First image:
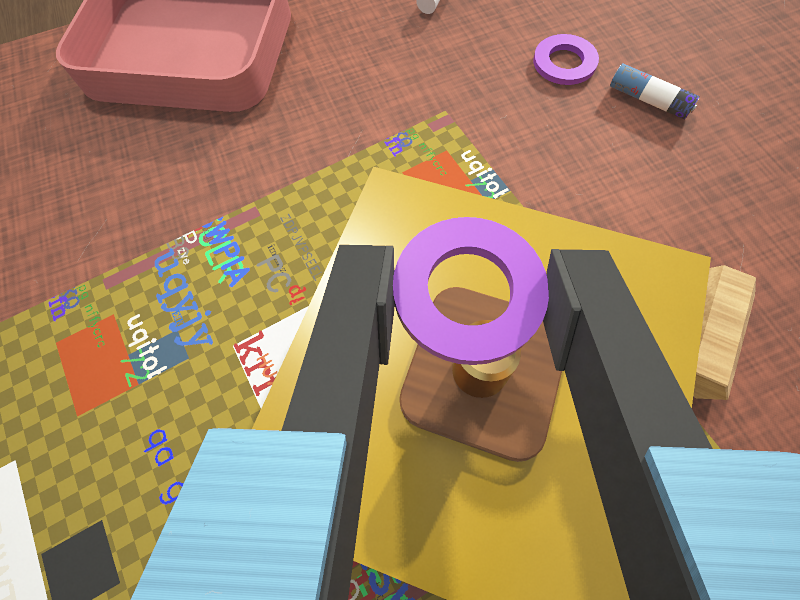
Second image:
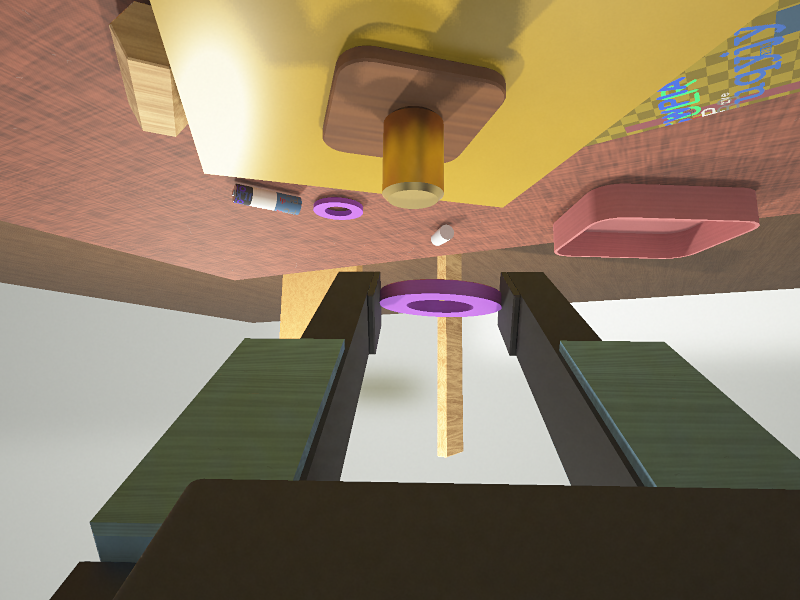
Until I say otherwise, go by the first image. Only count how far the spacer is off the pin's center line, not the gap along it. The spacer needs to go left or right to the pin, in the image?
Right
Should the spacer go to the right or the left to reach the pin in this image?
The right
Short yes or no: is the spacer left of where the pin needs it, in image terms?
Yes
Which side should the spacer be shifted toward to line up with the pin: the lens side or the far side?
the lens side
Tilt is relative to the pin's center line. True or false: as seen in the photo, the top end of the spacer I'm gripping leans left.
False
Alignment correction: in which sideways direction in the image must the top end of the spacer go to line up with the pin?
Left
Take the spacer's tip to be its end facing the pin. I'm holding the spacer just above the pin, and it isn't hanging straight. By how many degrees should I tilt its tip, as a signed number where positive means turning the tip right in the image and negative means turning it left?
2.6°
